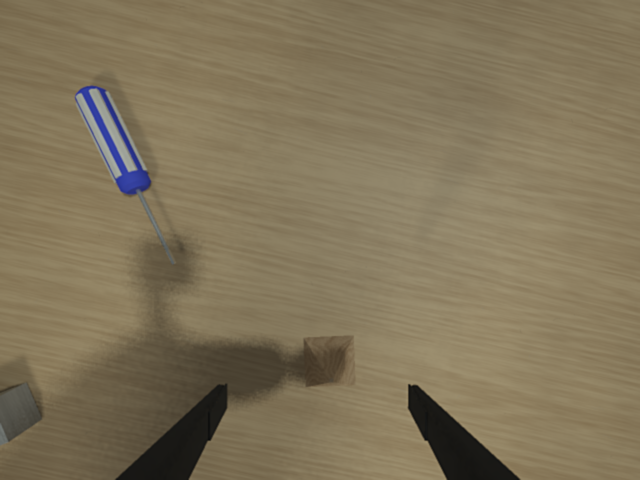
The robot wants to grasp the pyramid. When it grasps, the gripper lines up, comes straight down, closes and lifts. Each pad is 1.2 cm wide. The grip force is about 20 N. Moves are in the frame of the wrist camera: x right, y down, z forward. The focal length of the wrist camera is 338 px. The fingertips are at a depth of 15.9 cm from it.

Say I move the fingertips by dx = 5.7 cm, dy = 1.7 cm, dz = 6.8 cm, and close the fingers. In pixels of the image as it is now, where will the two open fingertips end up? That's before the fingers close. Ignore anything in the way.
(339, 374) and (465, 374)

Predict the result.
A finger hits the pyramid on the way in.
